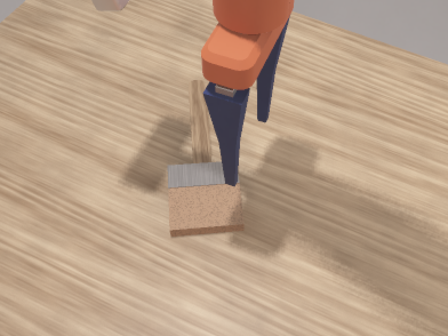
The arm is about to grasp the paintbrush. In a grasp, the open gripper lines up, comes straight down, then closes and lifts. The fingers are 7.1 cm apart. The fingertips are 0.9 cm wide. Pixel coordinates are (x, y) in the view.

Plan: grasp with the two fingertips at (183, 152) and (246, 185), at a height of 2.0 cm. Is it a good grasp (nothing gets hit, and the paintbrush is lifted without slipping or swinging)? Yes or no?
No
